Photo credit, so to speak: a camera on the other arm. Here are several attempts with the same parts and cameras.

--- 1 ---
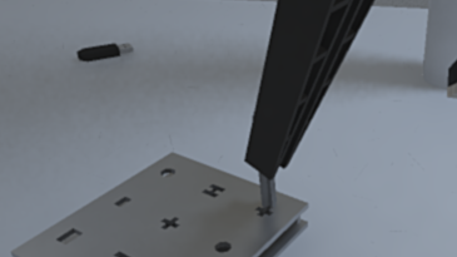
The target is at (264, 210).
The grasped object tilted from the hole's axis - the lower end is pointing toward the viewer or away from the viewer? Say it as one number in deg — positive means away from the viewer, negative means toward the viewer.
-0.4
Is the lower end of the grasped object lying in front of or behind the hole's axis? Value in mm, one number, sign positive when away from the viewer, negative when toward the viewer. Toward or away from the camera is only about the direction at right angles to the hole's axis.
5
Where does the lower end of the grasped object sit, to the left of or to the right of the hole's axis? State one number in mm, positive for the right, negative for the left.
3
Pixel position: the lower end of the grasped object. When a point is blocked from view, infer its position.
(269, 203)
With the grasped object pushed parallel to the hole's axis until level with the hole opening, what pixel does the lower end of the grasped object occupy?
(269, 204)
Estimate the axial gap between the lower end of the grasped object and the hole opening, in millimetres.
0 mm

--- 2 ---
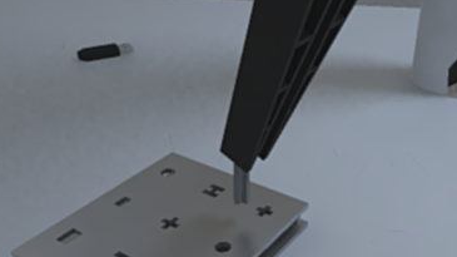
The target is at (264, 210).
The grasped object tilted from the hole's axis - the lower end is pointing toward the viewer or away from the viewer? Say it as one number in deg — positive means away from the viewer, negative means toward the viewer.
-4.9
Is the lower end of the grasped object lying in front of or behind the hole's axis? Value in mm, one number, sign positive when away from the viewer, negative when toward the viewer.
-6
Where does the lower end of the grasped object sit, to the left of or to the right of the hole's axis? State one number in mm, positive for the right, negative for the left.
-11
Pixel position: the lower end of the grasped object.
(241, 200)
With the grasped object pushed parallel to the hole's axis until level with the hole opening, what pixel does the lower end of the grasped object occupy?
(242, 219)
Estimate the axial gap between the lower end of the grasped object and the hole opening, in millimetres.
11 mm

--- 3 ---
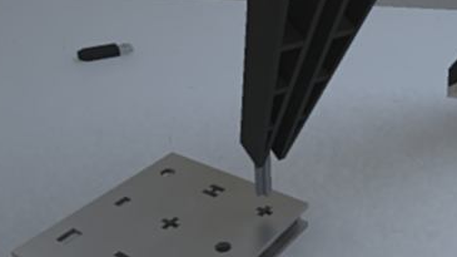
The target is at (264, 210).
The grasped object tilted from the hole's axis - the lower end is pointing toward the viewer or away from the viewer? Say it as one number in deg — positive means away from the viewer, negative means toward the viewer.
0.3
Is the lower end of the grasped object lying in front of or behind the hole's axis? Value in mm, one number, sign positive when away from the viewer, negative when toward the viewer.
0
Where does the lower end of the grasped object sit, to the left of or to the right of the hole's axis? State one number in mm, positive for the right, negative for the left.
0
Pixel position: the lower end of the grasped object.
(263, 192)
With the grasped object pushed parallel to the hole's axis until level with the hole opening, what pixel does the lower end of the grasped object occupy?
(264, 211)
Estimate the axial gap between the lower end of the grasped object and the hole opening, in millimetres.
11 mm
